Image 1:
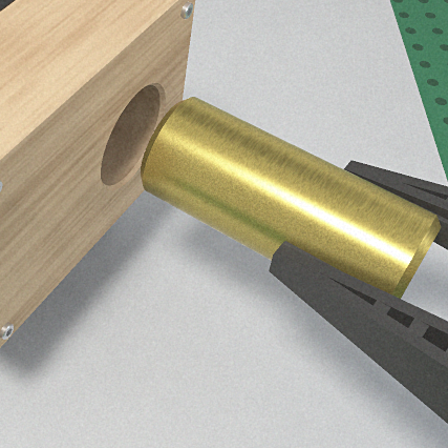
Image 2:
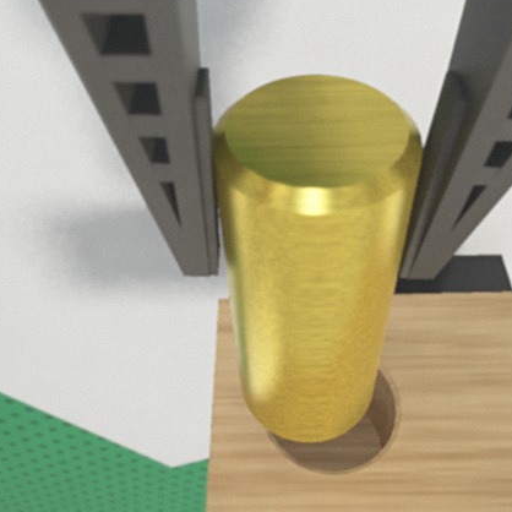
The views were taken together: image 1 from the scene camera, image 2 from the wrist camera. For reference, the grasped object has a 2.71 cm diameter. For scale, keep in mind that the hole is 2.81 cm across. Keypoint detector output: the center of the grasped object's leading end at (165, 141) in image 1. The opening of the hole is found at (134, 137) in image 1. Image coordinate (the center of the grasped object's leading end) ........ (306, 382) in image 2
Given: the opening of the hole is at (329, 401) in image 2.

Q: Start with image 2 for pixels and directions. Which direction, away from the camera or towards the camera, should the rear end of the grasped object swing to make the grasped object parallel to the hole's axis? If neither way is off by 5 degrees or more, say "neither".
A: neither

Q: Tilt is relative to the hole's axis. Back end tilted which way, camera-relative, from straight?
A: Away from the camera.

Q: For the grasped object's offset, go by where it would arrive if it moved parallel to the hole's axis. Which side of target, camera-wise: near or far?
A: Far.

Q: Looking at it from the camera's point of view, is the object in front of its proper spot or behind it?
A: behind

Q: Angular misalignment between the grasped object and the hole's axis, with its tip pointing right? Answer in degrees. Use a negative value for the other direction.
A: 0
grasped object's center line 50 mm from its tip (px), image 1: (346, 235)
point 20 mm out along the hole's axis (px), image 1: (202, 171)
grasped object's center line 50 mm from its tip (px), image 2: (312, 217)
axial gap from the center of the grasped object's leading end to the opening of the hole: 6 mm
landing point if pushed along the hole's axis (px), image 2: (305, 395)
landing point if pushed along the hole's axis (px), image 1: (144, 131)

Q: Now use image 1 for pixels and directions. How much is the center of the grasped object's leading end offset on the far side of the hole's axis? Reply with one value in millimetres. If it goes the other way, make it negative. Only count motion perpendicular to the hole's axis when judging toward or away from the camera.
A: 5

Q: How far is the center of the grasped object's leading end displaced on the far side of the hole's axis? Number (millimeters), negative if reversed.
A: 5

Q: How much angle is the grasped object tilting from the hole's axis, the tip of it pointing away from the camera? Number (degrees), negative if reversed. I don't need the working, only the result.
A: -2

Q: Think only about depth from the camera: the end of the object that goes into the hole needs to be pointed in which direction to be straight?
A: Away from the camera
